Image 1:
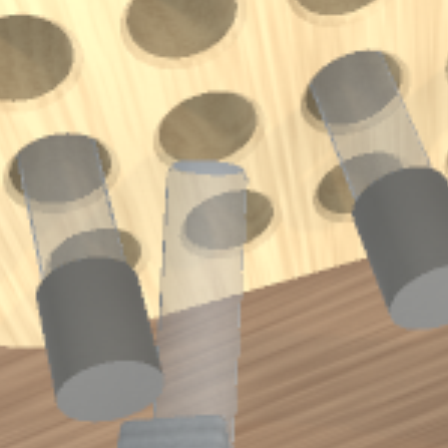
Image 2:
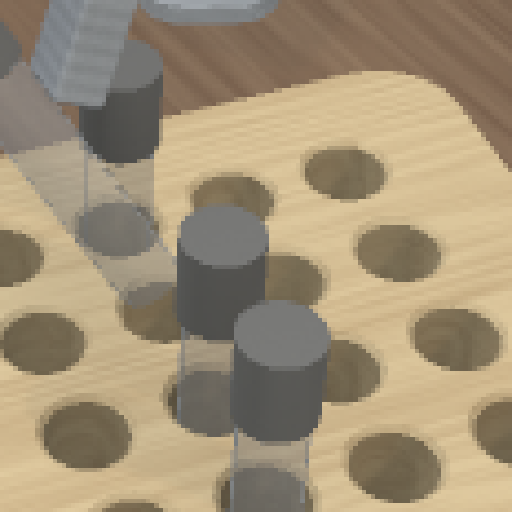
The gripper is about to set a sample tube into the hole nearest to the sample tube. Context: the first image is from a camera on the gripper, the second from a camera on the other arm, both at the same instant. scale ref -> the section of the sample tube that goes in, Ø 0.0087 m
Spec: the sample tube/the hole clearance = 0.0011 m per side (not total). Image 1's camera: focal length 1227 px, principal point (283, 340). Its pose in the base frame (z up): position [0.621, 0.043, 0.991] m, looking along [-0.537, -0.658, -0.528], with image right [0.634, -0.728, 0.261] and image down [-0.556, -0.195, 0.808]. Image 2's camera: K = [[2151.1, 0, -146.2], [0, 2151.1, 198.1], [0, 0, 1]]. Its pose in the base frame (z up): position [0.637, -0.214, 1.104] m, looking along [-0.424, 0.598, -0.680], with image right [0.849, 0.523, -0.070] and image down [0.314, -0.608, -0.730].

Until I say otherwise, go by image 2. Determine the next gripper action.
Swing the sample tube's back end 34° to the right and 8° nearer to the camera, pivoting on its tip. Move the sample tube 1.6 mm to the right. Then guide it straight in.
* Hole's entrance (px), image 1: (210, 134)
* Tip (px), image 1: (207, 168)
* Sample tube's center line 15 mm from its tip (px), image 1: (200, 306)
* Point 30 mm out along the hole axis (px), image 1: (281, 359)
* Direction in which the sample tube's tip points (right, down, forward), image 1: [0.05, -1.00, 0.06]
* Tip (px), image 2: (152, 284)
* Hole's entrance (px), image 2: (163, 308)
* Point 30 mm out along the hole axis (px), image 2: (170, 135)
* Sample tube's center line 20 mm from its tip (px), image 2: (67, 174)
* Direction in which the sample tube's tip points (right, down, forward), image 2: [0.59, 0.70, 0.40]
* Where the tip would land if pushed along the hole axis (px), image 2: (151, 303)
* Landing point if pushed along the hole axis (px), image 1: (200, 144)

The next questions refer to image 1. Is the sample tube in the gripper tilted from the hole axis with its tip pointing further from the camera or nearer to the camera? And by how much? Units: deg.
28° nearer

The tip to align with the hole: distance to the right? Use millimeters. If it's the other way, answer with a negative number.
1.3
